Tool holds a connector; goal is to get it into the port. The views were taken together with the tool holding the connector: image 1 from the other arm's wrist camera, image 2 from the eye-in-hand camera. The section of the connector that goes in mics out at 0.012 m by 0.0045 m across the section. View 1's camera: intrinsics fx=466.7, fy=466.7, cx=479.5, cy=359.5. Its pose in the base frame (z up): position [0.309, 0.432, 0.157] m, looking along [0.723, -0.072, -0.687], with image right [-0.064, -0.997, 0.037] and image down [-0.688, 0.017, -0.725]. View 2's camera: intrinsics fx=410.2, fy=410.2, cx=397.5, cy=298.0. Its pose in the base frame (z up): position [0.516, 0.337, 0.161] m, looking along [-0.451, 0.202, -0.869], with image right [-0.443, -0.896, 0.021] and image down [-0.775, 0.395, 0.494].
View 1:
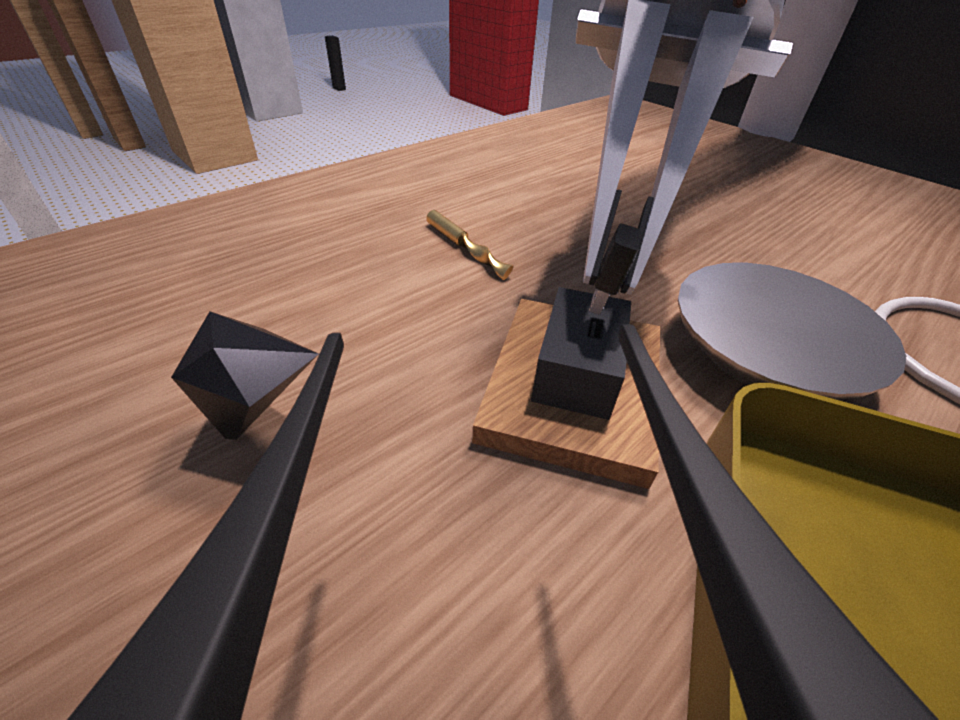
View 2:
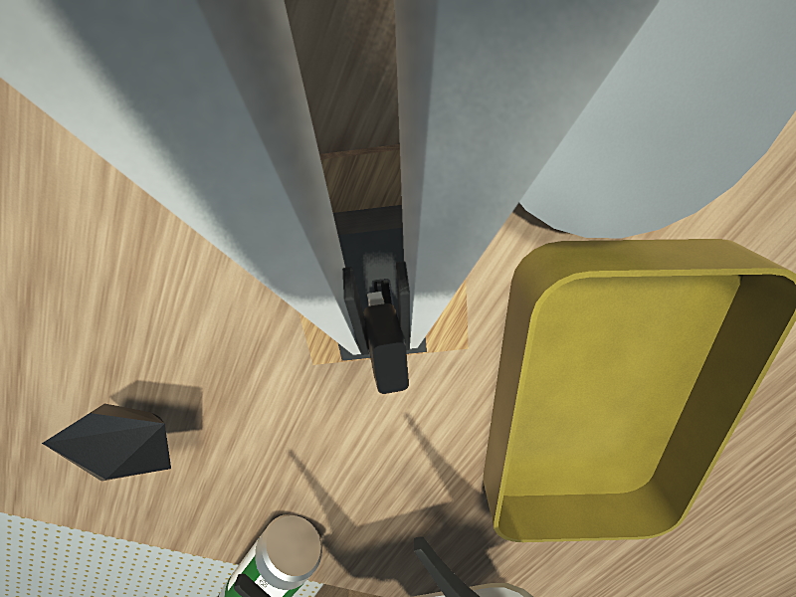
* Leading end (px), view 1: [596, 305]
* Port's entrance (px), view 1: [595, 328]
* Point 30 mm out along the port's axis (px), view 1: [612, 265]
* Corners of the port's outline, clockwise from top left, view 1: [591, 317], [603, 320], [600, 339], [587, 336]
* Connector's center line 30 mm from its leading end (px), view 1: [626, 240]
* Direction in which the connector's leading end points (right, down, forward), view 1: [-0.18, 0.68, 0.71]
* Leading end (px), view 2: [376, 308]
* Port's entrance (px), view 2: [383, 296]
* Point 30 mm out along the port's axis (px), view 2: [382, 348]
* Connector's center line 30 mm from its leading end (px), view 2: [390, 364]
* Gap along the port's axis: 10 mm
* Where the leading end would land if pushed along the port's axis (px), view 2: [376, 293]
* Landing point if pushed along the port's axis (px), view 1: [591, 324]

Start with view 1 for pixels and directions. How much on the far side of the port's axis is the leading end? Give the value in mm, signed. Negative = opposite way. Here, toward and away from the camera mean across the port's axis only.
2

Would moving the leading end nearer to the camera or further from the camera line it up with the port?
Nearer

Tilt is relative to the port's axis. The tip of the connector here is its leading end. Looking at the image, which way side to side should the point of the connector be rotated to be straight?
Right

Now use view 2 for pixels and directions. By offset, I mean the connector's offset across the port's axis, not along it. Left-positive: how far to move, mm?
-2 mm

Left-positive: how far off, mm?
2 mm

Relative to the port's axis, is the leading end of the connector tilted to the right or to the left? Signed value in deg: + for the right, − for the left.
-9

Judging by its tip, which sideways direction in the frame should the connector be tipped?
Right
